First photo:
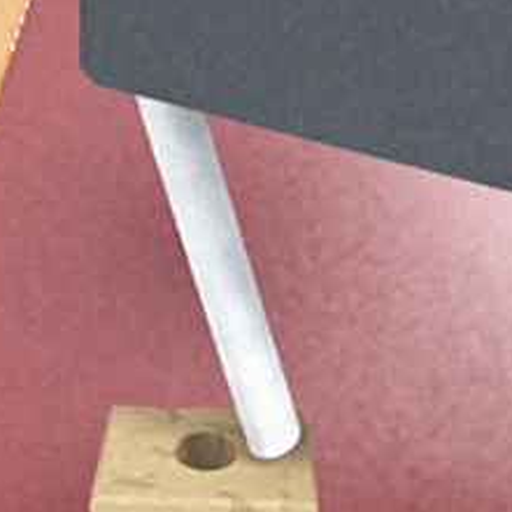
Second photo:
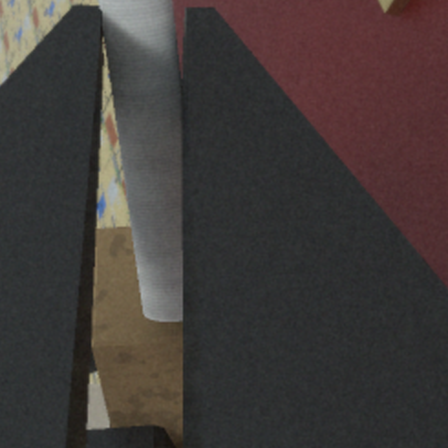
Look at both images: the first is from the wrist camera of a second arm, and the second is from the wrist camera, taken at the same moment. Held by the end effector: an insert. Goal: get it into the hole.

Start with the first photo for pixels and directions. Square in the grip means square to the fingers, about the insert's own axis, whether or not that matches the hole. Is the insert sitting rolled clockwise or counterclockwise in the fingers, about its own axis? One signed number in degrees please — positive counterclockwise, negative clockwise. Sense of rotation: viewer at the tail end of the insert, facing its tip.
-2

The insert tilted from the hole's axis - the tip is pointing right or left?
Right

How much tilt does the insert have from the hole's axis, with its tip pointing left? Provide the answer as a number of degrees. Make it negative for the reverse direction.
-19

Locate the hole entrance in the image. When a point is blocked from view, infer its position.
(206,450)

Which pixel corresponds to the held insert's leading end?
(274,437)

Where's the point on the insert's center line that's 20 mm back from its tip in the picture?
(188,162)

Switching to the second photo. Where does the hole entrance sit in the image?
(175,277)

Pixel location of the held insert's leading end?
(175,310)

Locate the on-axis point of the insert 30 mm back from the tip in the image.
(142,58)

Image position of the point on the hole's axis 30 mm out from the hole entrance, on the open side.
(149,92)

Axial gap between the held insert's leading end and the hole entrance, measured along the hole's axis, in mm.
1.2 mm

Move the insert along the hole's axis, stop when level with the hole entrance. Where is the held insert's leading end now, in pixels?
(176,316)

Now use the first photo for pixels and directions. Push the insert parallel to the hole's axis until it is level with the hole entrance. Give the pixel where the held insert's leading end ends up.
(273,452)
